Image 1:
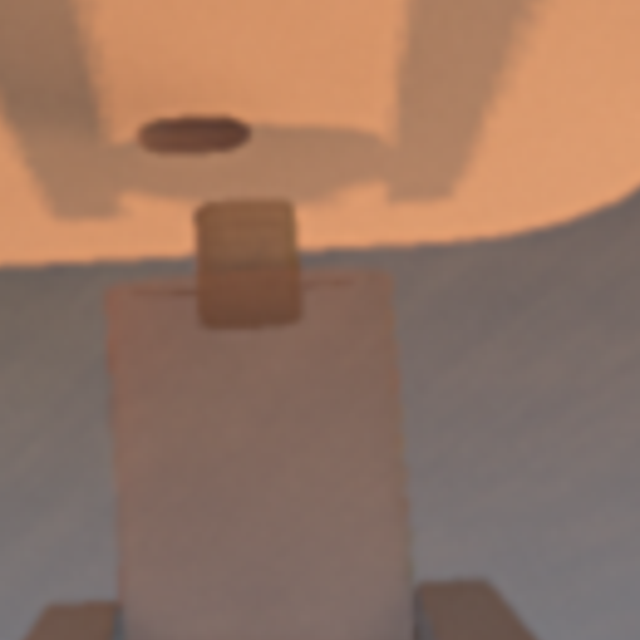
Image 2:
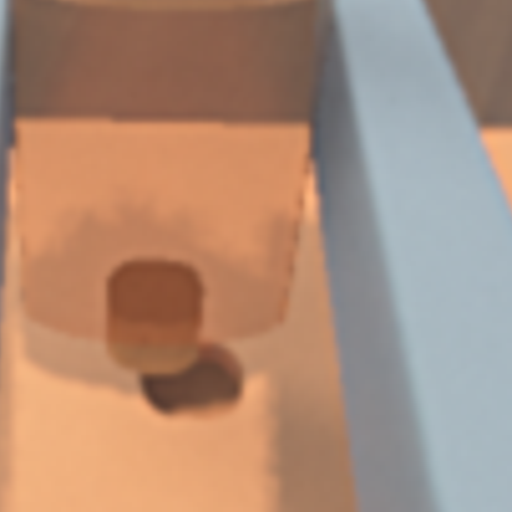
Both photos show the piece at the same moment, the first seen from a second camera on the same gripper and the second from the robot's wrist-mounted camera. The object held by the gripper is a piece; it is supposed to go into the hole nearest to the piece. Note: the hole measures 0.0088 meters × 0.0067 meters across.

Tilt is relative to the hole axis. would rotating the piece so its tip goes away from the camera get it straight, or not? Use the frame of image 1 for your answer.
yes
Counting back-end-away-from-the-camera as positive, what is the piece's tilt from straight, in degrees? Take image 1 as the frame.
6.6 degrees
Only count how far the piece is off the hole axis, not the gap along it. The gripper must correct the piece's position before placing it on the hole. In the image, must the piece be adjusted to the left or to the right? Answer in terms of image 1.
To the left
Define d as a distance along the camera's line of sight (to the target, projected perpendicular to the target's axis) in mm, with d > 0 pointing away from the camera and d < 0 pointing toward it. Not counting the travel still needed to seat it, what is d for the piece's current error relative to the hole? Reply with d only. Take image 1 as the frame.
0.8
